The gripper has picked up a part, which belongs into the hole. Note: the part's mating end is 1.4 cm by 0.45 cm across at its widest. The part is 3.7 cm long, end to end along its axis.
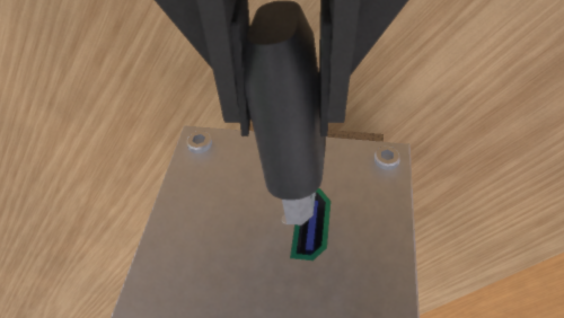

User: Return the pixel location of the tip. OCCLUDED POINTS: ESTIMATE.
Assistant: (303, 195)
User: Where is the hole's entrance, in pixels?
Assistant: (312, 222)
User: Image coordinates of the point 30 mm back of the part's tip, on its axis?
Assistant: (281, 63)
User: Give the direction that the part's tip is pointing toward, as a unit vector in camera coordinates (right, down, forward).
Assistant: [0.11, 0.83, 0.55]
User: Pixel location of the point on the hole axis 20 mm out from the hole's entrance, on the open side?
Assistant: (312, 161)
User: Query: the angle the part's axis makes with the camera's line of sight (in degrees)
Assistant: 43°
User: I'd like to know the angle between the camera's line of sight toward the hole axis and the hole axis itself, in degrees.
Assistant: 31°
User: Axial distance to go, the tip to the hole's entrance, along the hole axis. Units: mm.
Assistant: 9.4 mm
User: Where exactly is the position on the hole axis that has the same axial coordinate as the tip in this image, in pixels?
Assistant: (312, 195)
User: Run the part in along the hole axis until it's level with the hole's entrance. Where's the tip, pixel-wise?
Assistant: (303, 222)
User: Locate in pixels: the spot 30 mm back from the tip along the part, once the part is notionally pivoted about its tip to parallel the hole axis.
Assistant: (302, 80)
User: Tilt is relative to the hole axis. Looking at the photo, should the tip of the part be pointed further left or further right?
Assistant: It should be pointed further left.
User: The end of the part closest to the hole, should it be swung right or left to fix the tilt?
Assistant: It should be swung left.
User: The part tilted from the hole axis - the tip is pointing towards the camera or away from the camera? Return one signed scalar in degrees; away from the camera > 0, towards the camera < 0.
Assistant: -9
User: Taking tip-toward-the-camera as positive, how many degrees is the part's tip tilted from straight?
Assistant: 9 degrees
